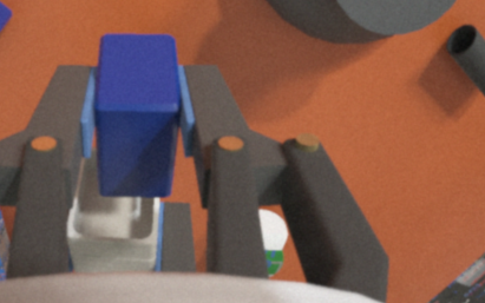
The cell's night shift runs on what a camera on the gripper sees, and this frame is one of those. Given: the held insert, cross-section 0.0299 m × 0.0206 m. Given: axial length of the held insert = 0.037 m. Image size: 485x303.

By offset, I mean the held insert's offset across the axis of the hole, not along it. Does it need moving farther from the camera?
No.
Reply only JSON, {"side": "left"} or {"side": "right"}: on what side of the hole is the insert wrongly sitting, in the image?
{"side": "right"}
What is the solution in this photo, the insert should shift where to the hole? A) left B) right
A
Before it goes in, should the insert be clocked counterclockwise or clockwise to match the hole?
clockwise
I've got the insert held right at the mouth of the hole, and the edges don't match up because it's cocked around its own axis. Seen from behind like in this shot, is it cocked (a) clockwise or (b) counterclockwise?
b
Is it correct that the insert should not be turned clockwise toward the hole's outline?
No
